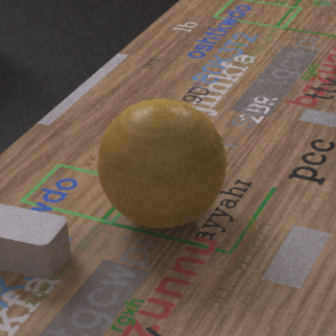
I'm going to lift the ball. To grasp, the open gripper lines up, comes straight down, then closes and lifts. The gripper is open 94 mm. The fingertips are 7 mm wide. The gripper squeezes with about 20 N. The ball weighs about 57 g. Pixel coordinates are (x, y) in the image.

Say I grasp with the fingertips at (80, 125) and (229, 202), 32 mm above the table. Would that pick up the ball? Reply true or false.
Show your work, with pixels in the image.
Way in: clear.
The fingers overlap it by 25 mm from their tips.
Width at the pads: 54 mm
Once gripped, the pads press on it about 15° from head-on.
Weight: about 57 g
Center of mass: (162, 163), 6 mm horizontally from the middle of where it's gripped
The pads can hold that.
Answer: true
